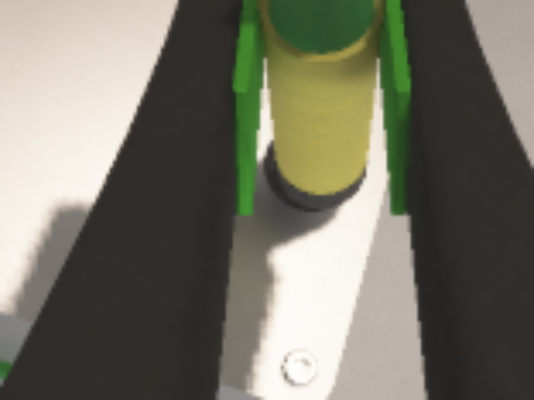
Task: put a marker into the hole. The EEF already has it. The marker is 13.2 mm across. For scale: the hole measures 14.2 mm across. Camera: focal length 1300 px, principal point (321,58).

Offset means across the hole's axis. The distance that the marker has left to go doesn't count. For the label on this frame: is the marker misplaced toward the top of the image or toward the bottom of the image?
Bottom
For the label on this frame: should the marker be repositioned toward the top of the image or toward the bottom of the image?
Top
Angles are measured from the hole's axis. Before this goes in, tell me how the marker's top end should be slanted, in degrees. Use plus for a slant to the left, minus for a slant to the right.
-14°
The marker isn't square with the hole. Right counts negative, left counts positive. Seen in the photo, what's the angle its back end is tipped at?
14°
